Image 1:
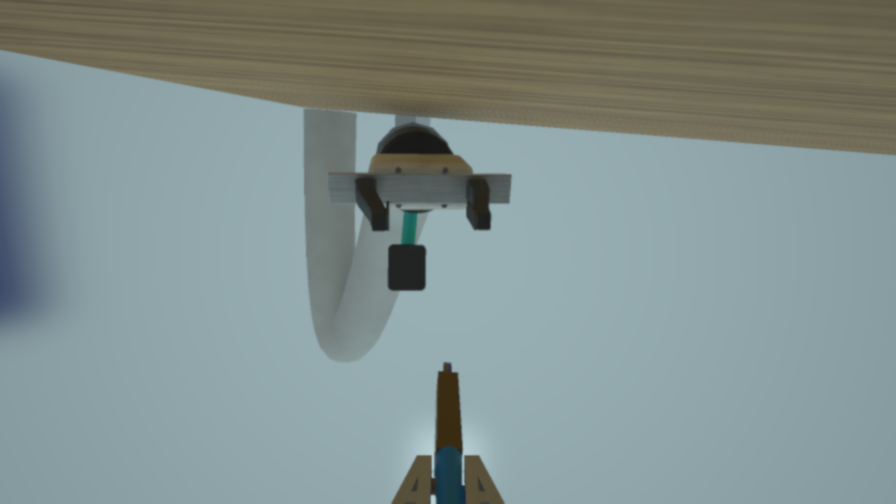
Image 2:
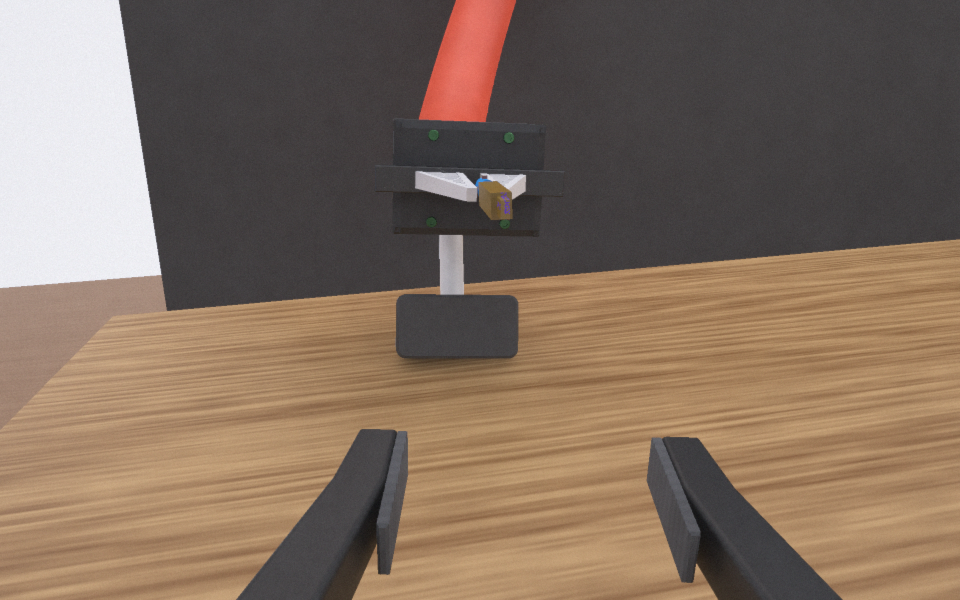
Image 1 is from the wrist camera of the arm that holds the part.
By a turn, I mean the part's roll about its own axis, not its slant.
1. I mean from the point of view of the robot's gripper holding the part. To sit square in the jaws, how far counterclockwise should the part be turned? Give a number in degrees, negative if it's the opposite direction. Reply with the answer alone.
5
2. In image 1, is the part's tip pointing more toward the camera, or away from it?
Away
